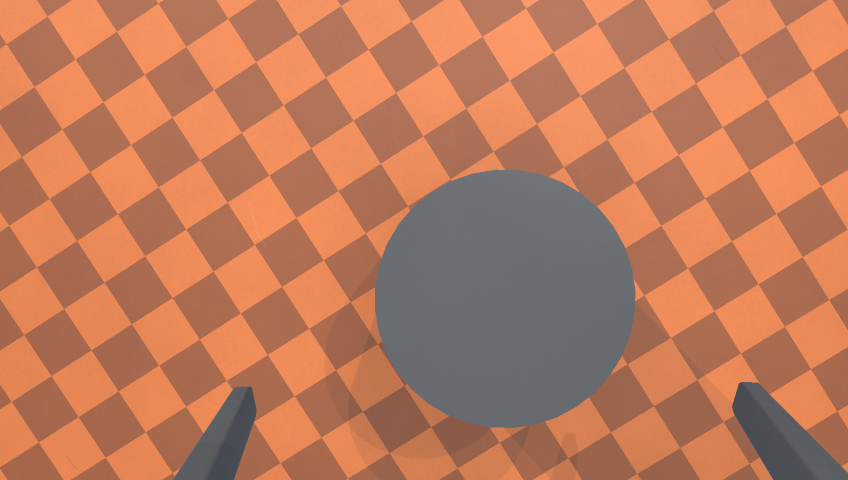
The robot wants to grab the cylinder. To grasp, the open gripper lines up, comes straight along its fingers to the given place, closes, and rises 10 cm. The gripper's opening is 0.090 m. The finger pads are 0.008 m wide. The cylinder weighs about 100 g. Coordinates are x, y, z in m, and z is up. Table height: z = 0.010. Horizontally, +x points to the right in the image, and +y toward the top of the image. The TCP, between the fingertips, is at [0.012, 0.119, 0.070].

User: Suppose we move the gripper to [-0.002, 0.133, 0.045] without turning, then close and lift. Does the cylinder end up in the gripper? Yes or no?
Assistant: Yes
